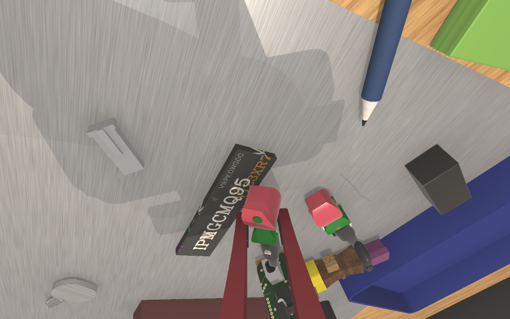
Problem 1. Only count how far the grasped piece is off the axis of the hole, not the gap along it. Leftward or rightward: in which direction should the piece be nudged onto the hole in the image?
Leftward

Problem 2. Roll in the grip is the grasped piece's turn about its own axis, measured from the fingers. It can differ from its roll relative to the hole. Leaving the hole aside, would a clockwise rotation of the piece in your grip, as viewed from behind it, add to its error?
Yes

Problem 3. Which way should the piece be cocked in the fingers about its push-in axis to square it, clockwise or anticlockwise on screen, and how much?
anticlockwise, 17°

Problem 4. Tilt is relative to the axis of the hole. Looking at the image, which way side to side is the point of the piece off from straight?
Left

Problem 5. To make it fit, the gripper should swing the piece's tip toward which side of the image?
Right

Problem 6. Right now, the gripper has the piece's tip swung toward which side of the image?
Left

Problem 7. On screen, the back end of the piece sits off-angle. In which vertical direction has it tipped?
Up

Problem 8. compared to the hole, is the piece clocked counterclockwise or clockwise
clockwise
